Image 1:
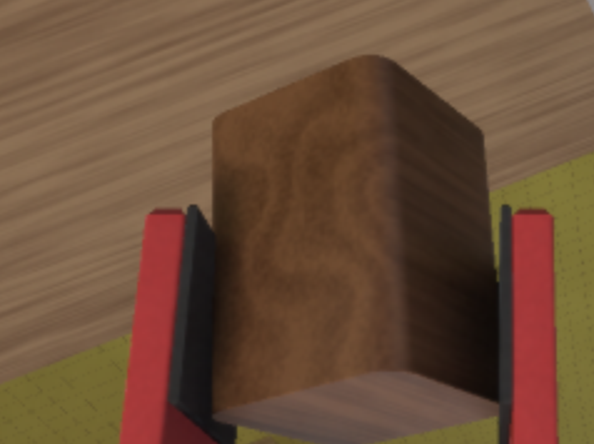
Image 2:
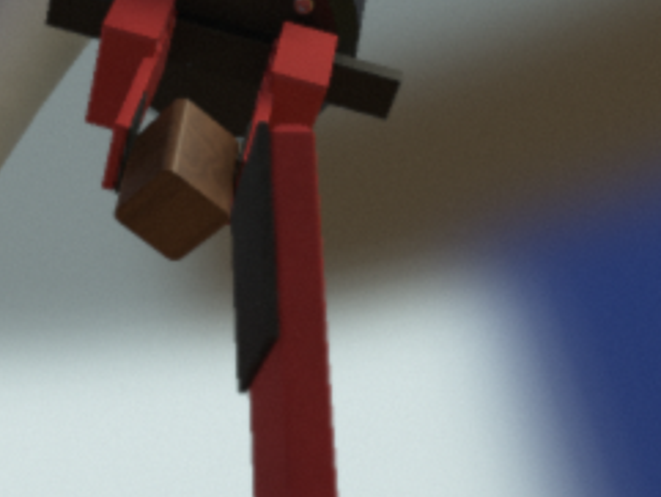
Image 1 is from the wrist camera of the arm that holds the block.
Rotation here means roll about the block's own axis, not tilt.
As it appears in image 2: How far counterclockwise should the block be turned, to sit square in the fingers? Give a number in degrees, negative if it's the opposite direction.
30
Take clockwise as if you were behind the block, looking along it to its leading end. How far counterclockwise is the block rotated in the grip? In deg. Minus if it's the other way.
30
